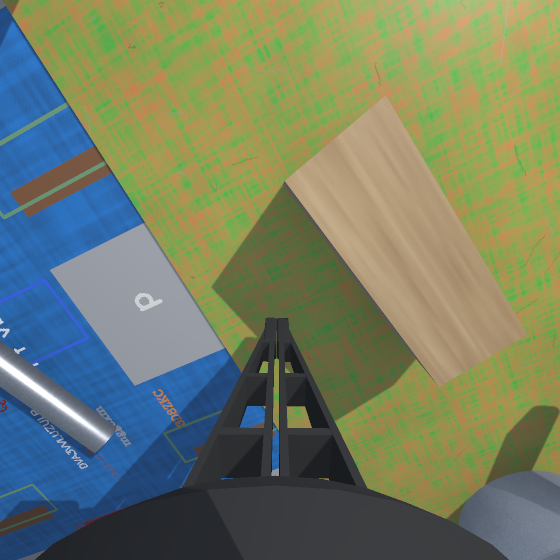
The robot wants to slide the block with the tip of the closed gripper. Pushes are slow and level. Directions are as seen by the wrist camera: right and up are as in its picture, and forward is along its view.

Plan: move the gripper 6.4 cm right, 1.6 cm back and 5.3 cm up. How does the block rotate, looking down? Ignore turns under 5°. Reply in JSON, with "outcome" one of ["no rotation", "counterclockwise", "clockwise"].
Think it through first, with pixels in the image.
The push goes from (276, 326) to (399, 228).
In the image, it goes mostly right.
The center of mass is at (395, 253). Projected to the push's height, it's at (390, 250).
The push's line passes above the center of mass.
Pushing right, above the center of mass, turns it clockwise.
Answer: {"outcome": "clockwise"}
